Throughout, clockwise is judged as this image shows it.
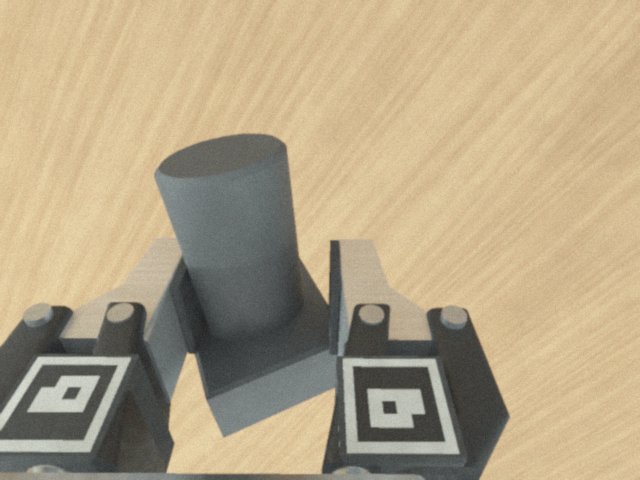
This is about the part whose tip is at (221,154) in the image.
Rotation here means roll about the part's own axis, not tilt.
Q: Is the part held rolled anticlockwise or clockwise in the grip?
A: Anticlockwise
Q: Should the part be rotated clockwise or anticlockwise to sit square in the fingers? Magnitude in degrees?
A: Clockwise, 24 deg
